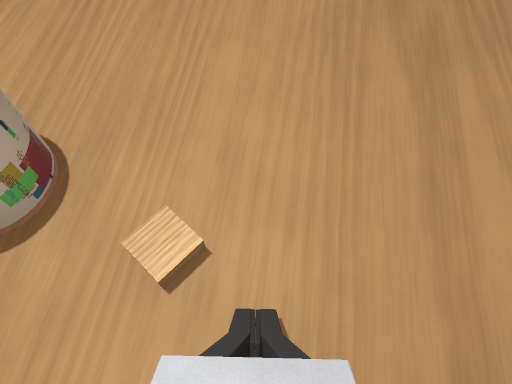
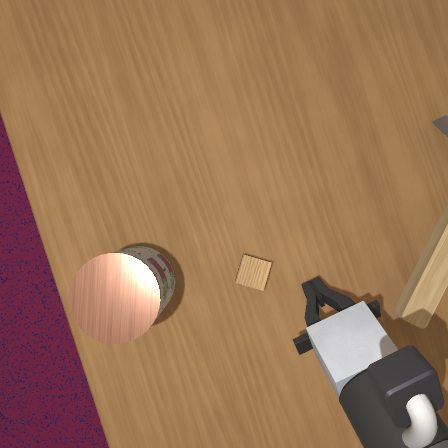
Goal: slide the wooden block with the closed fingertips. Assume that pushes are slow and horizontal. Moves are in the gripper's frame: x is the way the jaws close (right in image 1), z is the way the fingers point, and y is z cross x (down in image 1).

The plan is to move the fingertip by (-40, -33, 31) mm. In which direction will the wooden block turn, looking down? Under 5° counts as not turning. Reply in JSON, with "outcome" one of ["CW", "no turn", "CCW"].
{"outcome": "CCW"}

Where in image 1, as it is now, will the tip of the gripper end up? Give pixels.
(183, 236)

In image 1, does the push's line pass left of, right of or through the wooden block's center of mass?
Right of it

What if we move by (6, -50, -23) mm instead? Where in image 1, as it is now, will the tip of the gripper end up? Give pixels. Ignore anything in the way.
(271, 247)

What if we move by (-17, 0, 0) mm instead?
(219, 323)
